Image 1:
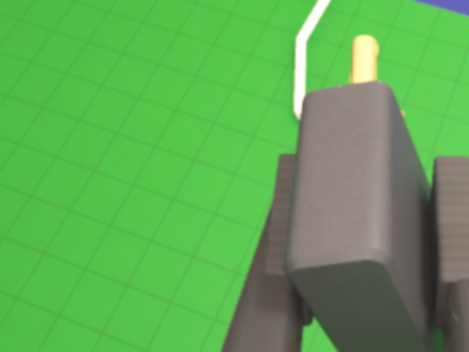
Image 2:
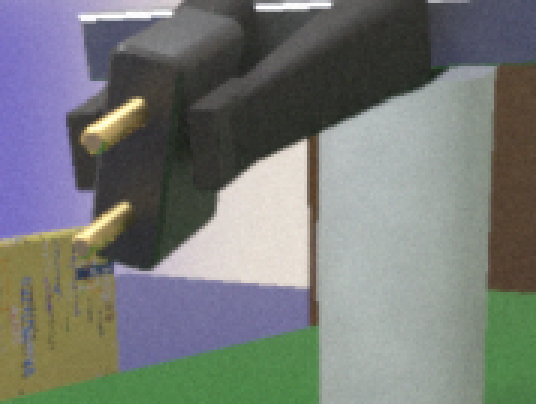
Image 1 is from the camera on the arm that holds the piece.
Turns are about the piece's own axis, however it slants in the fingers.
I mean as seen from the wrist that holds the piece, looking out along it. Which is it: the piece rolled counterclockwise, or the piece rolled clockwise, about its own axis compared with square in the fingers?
Counterclockwise
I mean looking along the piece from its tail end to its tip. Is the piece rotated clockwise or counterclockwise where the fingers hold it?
Counterclockwise
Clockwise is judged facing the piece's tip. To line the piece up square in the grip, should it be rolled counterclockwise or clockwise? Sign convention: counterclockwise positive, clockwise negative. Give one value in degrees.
+15.9
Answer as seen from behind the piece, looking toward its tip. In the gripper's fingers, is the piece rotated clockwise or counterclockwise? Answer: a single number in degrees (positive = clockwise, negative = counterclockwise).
-15.9
